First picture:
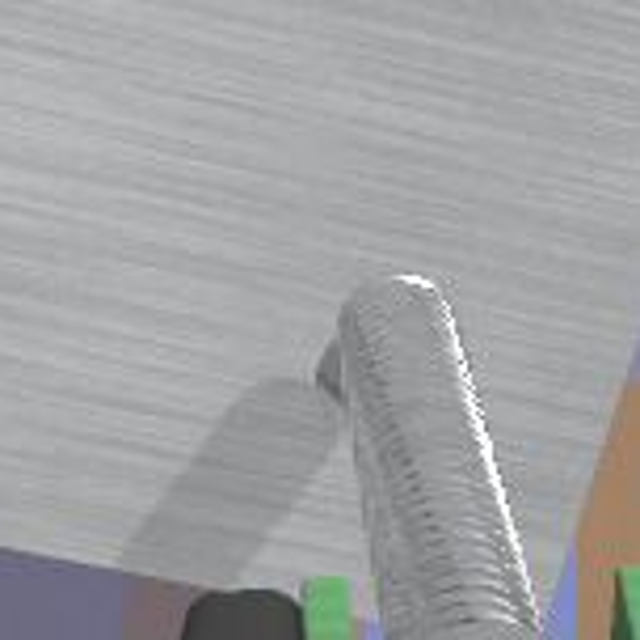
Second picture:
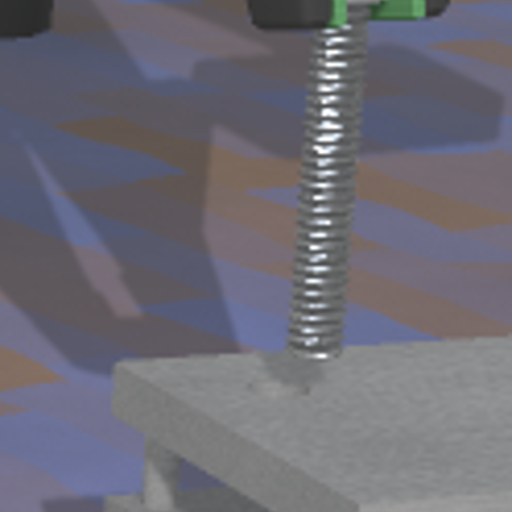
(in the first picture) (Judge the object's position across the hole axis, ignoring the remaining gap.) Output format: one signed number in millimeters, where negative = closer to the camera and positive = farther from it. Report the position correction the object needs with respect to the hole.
7
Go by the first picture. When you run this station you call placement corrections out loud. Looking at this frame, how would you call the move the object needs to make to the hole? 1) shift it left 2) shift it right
1
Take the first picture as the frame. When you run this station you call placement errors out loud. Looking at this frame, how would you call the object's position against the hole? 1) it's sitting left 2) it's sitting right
2
